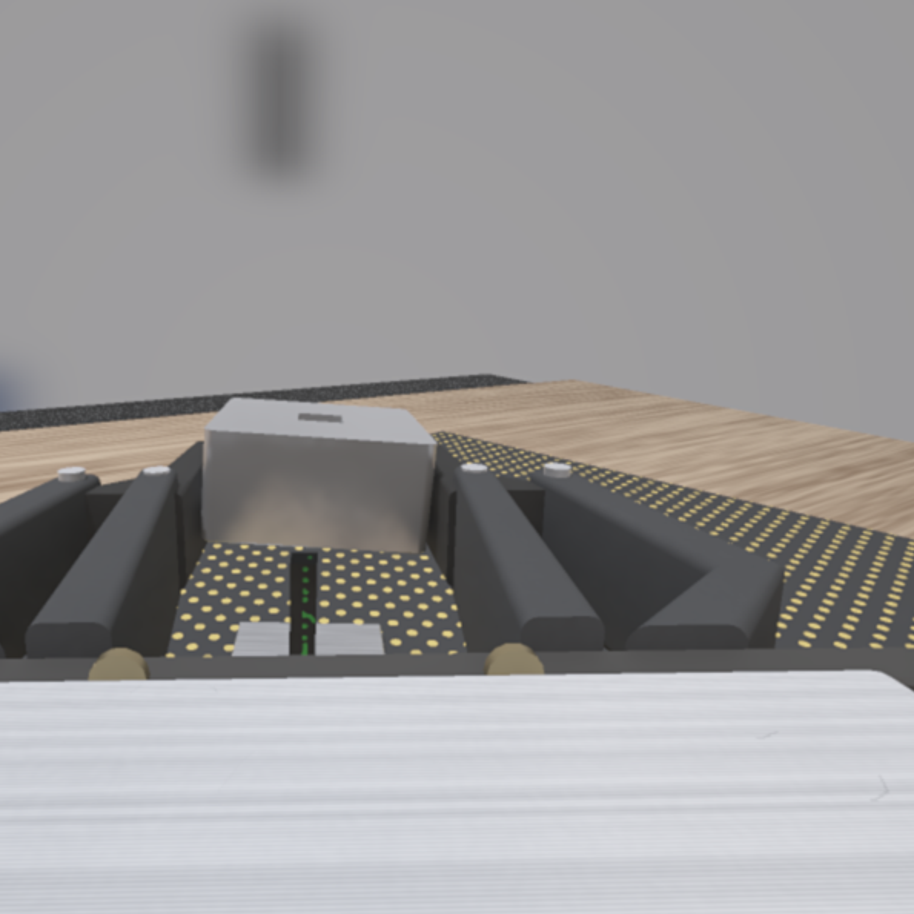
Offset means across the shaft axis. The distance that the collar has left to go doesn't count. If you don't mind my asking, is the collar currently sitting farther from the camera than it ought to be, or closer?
closer
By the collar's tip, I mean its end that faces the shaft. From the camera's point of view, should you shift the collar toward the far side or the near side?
The far side
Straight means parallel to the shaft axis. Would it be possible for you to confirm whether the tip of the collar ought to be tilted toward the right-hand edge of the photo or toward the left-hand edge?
It ought to be tilted toward the right-hand edge.
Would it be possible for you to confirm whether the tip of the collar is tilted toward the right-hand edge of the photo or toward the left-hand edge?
It is tilted toward the left-hand edge.
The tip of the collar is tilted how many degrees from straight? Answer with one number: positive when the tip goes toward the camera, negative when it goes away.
+3°
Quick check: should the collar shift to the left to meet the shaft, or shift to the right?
It should shift to the left.
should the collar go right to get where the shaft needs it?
no
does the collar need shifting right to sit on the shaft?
no
